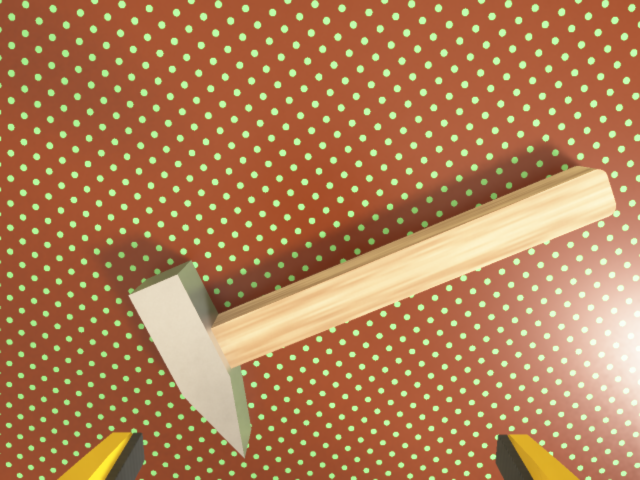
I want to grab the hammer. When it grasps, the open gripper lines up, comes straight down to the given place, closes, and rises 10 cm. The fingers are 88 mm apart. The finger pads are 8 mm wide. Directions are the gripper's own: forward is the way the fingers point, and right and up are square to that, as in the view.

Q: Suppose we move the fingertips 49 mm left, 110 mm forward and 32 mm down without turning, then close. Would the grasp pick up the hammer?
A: Yes

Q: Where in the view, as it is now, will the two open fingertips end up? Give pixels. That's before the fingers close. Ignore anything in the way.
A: (124, 362) and (309, 363)

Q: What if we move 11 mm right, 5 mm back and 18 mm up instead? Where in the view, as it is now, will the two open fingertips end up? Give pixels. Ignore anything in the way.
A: (178, 392) and (556, 394)

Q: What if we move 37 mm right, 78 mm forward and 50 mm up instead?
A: (301, 201) and (535, 202)

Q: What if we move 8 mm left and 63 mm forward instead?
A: (178, 341) and (416, 342)

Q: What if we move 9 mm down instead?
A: (146, 475) and (493, 477)
